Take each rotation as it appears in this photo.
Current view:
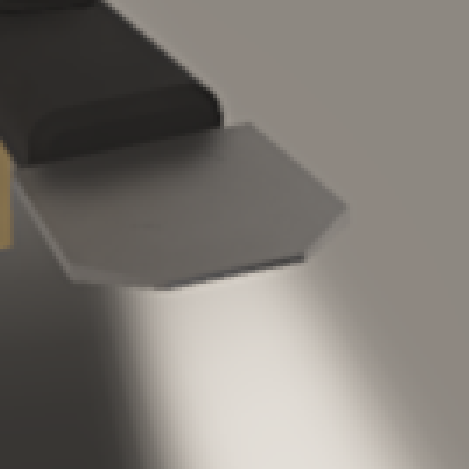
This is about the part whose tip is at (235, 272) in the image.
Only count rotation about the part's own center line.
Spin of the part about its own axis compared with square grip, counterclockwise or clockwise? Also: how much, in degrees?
6° counterclockwise
